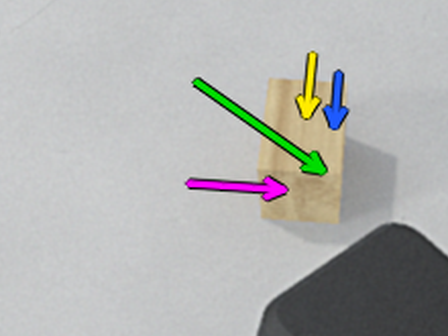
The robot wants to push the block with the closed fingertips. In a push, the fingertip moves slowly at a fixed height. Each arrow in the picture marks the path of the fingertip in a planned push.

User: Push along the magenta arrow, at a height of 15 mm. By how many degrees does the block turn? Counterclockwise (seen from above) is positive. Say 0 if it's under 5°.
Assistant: 49
